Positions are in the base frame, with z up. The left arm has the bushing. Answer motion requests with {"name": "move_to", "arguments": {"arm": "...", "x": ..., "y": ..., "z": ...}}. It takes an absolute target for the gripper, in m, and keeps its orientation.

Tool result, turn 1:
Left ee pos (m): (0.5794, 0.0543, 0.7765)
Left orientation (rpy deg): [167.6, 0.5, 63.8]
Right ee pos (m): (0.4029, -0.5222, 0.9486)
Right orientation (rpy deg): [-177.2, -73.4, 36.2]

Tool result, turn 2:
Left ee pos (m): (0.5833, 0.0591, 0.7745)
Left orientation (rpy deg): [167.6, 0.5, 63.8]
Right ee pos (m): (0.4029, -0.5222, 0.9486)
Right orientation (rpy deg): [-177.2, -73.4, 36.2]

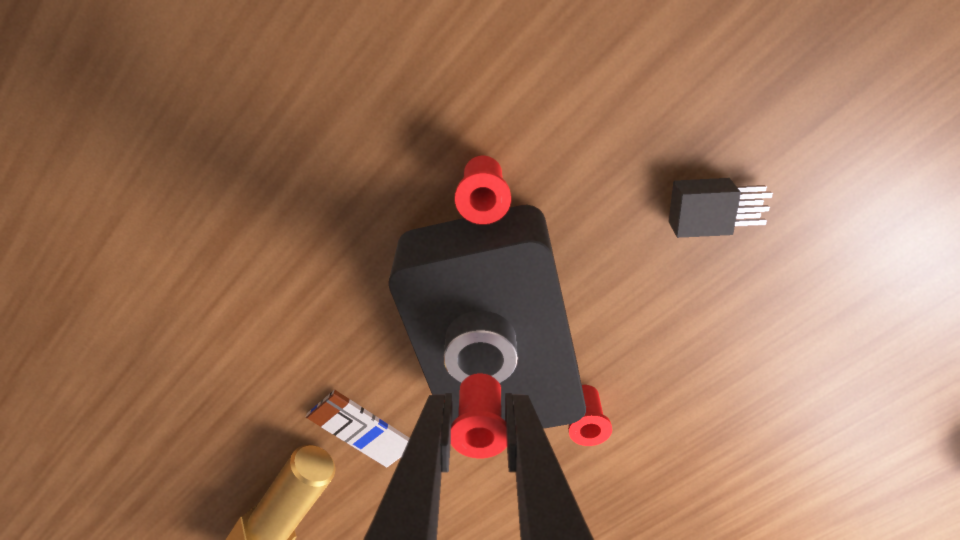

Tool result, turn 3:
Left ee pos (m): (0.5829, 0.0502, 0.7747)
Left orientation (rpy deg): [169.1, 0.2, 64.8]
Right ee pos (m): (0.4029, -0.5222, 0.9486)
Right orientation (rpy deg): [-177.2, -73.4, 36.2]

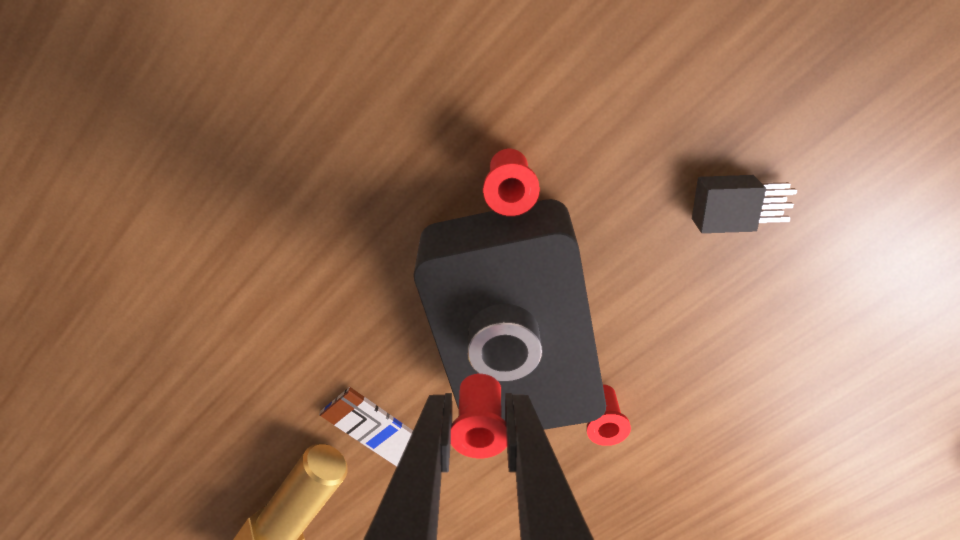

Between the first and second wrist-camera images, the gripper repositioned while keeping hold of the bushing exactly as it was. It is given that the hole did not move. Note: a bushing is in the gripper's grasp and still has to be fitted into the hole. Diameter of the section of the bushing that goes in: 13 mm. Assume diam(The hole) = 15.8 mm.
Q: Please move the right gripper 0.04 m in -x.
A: {"name": "move_to", "arguments": {"arm": "right", "x": 0.3629, "y": -0.5222, "z": 0.9486}}

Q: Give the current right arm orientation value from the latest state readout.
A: [-177.2, -73.4, 36.2]

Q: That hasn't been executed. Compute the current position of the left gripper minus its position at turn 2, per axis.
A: (-0.0004, -0.0089, 0.0002)

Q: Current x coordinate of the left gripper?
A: 0.5829
